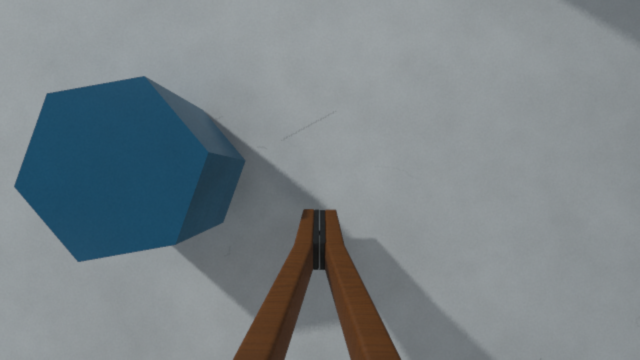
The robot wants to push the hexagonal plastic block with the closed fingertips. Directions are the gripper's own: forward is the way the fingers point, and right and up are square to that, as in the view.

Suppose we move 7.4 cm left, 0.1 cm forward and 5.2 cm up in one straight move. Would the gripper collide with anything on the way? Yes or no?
Yes
